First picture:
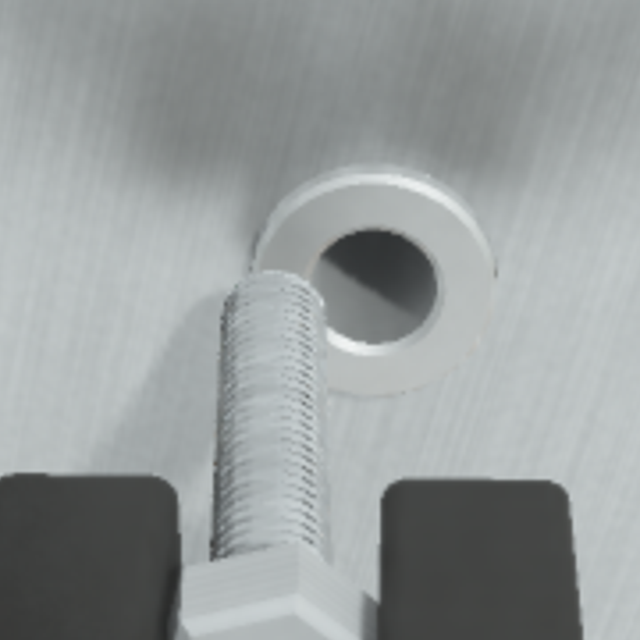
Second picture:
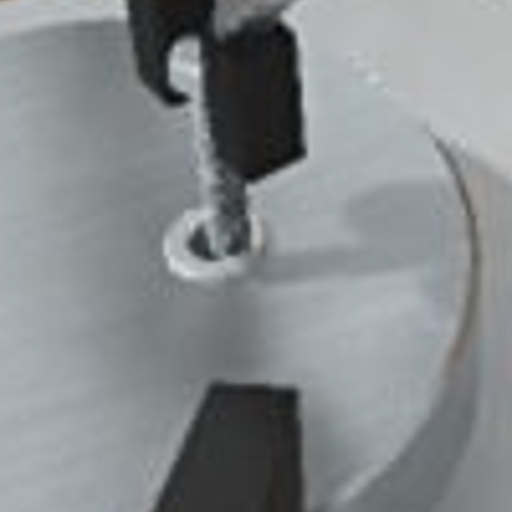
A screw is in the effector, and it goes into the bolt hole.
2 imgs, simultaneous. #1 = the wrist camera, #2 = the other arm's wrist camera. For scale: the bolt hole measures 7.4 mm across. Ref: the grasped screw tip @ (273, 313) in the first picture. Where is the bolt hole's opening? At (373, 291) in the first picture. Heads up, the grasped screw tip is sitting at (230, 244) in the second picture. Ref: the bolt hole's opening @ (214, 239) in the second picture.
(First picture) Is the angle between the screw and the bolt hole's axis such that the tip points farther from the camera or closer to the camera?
Closer

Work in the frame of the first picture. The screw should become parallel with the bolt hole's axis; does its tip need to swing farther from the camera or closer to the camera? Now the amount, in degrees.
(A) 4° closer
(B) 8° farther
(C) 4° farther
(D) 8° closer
C

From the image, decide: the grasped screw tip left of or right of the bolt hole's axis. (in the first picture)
Left

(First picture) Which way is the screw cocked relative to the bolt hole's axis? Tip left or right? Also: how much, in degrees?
Left, 3°
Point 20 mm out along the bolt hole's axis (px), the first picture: (366, 466)
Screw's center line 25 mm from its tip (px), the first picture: (270, 585)
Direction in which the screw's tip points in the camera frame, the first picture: [-0.03, -0.60, 0.80]
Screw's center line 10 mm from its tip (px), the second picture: (224, 188)
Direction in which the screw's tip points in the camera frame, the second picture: [-0.03, 0.78, 0.62]
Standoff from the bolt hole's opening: 3.7 mm
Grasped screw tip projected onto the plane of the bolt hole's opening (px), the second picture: (233, 262)
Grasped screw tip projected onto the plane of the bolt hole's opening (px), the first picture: (277, 284)

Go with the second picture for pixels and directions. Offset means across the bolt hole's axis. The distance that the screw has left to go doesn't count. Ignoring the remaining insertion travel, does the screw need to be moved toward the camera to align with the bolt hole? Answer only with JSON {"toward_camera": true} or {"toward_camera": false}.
{"toward_camera": false}

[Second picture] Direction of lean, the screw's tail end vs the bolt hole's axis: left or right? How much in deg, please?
Right, 3°
